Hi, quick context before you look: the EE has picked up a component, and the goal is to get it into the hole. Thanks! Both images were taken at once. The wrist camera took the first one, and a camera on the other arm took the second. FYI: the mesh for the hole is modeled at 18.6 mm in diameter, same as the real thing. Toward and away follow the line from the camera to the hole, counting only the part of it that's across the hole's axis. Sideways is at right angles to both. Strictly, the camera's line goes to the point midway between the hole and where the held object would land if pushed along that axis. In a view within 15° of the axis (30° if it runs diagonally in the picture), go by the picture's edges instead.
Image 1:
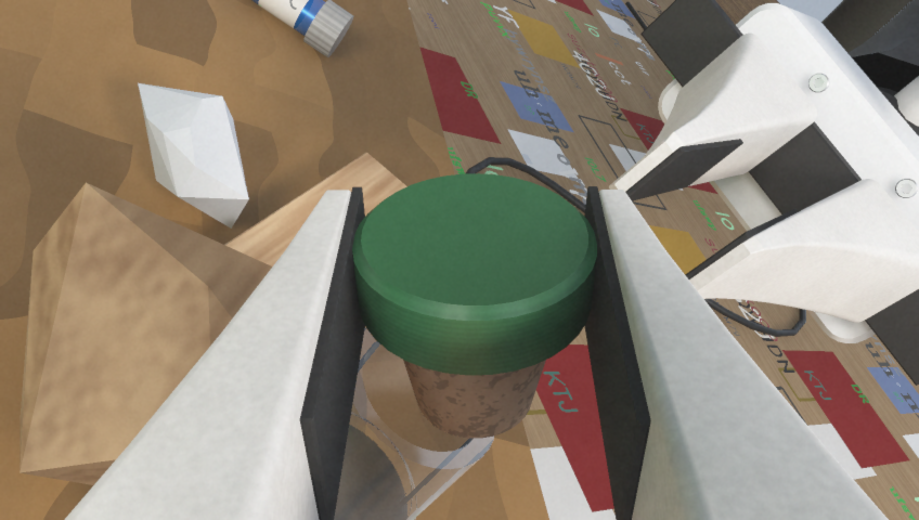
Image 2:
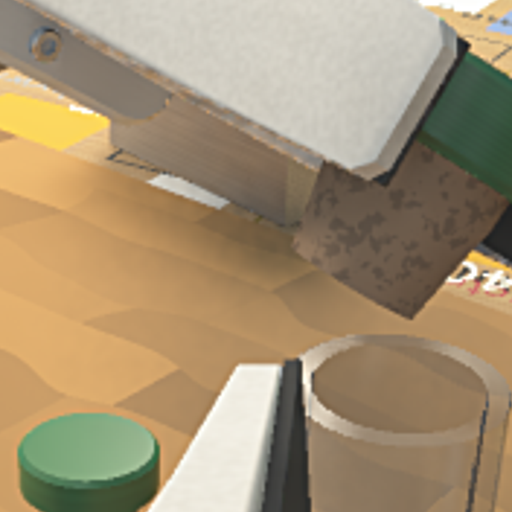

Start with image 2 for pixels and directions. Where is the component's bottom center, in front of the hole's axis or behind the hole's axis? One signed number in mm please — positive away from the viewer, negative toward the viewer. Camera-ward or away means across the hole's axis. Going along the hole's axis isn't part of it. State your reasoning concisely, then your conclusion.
Image 2: bottom at (352, 282), hole at (399, 386)
Image 1: bottom at (474, 393), hole at (424, 389)
Let g be the gap along the axis, d the offset away from image 2's camera, and s the offset to the right in image 2
s ≈ -5.9 mm
In image 2 it looks 9.9 mm out along the axis: 0.87 g + 0.49 d + 0.01 s = 9.9
In image 1 it looks 3.9 mm out along the axis: 0.72 g - 0.66 d + 0.18 s = 3.9
Solving: g = 9.7 mm, d = 3.1 mm
Answer: 3.1
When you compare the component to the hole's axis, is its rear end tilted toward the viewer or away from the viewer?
away
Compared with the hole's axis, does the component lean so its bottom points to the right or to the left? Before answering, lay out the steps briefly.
Bottom at (352, 282)
20 mm back along its center line: (456, 108)
If it were straight, that would be at (368, 88)
The difference has a component of 89.2 px to the right
At about 10.37 px/mm, that's 89.2 / 10.37 = 8.6 mm
Its rear end leans asin(8.6 / 20) = 25° that way, so its bottom points to the left
Answer: left
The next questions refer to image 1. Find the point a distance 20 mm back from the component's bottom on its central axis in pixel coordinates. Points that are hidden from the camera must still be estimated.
(474, 264)
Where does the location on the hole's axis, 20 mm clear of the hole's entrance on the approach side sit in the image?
(506, 300)
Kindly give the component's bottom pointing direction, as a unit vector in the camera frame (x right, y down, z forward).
[0.01, 0.80, 0.60]
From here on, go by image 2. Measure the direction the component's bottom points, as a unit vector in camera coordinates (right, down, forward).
[-0.52, 0.84, 0.18]
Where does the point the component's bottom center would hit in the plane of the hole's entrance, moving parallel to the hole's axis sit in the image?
(345, 366)
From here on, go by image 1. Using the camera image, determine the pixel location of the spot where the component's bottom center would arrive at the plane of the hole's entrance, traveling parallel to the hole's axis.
(434, 433)
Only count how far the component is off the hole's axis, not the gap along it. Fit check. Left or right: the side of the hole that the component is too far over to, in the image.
Right
